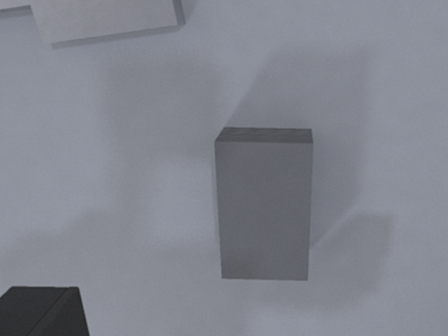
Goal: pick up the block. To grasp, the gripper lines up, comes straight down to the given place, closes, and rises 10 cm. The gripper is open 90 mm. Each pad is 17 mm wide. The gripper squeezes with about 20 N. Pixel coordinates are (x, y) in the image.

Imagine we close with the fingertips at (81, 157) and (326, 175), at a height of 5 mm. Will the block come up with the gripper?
Yes.
